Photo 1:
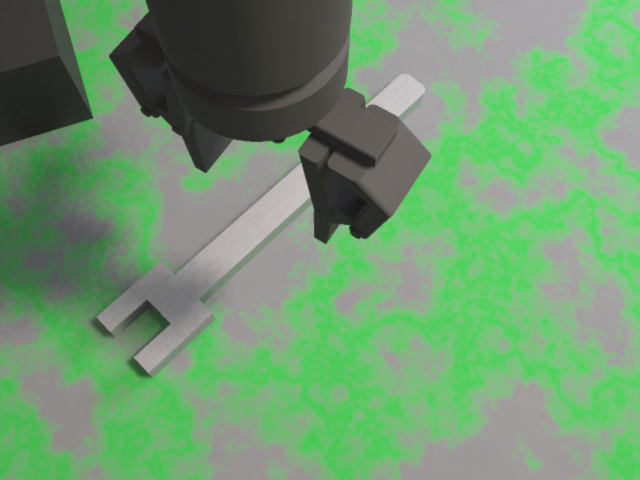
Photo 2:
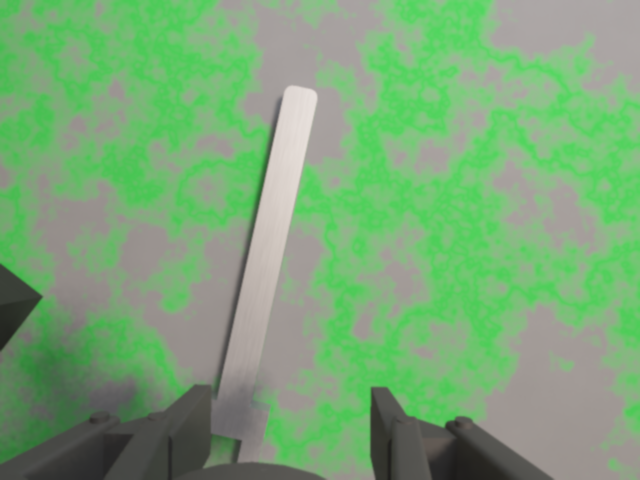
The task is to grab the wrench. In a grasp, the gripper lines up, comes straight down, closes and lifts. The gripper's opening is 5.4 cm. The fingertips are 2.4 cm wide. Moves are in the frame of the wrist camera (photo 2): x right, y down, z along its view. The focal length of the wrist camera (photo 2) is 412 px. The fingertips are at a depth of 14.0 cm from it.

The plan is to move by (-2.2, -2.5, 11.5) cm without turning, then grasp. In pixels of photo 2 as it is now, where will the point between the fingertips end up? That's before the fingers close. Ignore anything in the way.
(268, 299)

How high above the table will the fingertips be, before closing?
0.5 cm

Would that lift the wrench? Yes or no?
Yes
